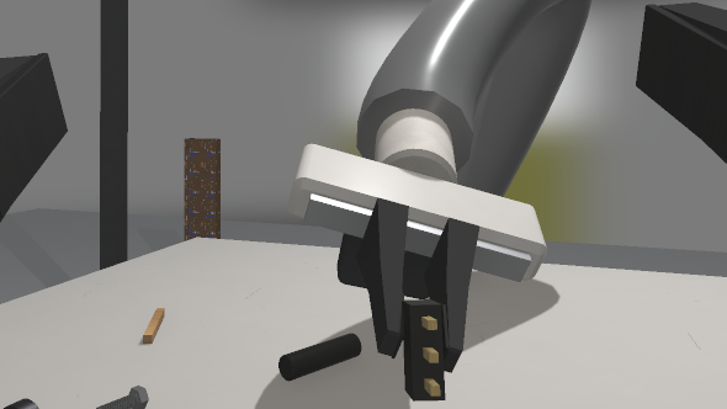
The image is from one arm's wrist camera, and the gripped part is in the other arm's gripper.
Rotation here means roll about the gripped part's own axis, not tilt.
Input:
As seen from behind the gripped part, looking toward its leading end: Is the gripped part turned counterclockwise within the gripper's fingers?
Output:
No
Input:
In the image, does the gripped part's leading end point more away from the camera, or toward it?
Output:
Toward
